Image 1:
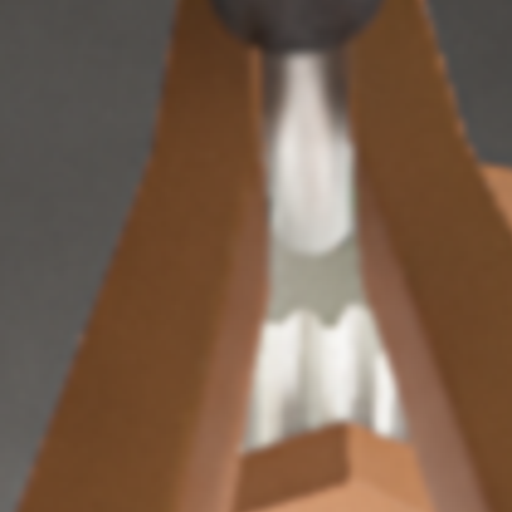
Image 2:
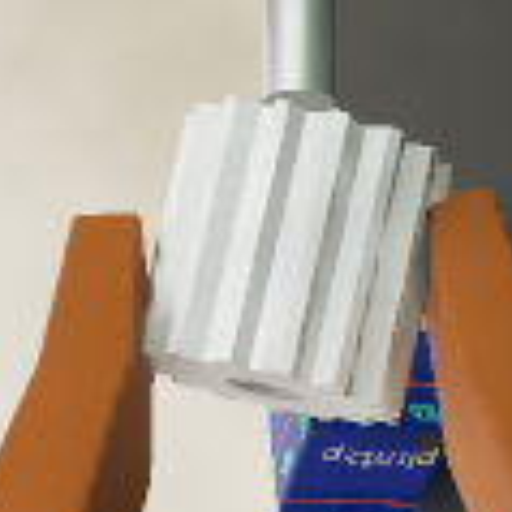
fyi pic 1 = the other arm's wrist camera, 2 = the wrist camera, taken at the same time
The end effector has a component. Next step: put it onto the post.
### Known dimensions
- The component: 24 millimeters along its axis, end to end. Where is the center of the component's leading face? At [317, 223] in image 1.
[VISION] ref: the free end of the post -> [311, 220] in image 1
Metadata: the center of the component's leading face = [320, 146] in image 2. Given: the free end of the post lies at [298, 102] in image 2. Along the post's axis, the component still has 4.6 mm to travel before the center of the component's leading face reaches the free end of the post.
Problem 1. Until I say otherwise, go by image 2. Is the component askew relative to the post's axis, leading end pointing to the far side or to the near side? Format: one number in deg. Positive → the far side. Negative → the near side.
-3

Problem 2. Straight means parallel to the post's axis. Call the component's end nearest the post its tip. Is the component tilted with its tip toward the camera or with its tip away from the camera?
It's tilted 3° with its tip toward the camera.

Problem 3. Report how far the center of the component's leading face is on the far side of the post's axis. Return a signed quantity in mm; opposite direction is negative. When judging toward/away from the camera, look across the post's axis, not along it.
0
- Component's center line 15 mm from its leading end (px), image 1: [314, 323]
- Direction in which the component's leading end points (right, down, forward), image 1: [0.01, -0.71, -0.71]
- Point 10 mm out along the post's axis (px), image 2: [297, 202]
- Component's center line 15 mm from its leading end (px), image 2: [286, 297]
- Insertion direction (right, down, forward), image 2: [0.00, -0.96, 0.26]
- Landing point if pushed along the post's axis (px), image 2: [320, 100]
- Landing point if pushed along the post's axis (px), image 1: [315, 199]

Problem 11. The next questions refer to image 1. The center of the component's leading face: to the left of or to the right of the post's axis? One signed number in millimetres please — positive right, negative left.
0

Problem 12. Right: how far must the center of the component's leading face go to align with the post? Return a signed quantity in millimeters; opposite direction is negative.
0
